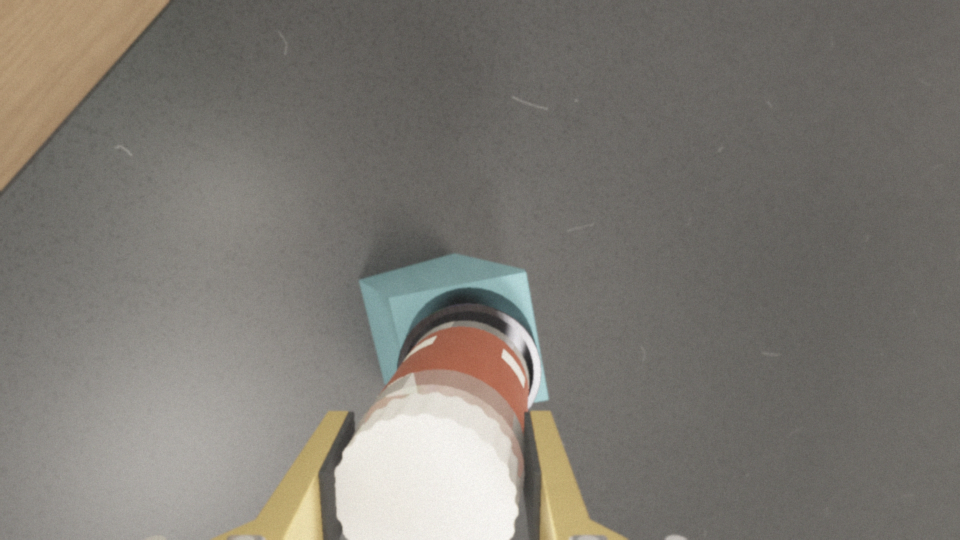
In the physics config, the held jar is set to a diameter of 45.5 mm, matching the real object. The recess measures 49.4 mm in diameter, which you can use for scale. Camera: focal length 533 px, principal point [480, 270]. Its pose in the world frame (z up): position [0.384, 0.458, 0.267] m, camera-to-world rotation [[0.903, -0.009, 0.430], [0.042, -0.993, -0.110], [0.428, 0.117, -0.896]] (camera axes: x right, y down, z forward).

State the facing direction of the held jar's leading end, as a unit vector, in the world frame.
[0.52, 0.07, -0.85]

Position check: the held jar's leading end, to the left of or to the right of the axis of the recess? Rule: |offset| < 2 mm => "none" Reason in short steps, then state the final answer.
Leading end at [467, 379], recess at [469, 373]
Gap along the axis ≈ 5.0 mm
Pushed straight in, it lands at [467, 373]
Its miss has a component of 1.7 px to the left
Scale that way ≈ 2.65 px/mm
Offset = 1.7 / 2.65 = 0.6 mm
=> none

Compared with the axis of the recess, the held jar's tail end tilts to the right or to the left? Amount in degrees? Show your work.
Leading end at [467, 379]
50 mm back along its center line: [443, 446]
If it were straight, that would be at [462, 454]
The difference has a component of 20.2 px to the left
At about 3.62 px/mm, that's 20.2 / 3.62 = 5.6 mm
Its tail end leans asin(5.6 / 50) = 6° that way, so its leading end points to the right
=> 6° left

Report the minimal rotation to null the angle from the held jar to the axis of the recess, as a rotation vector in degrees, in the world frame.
[2, 6, 2]

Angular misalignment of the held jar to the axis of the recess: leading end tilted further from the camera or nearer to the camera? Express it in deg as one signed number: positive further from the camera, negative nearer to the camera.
2

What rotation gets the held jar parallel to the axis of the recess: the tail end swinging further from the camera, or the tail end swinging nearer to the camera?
further

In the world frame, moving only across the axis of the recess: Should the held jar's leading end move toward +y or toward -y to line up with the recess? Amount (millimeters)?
0.0 mm
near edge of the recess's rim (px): [472, 311]
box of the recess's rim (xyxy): [404, 311, 534, 432]
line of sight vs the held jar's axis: 23°
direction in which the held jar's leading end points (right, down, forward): [0.11, -0.17, 0.98]
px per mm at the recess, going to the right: 2.6
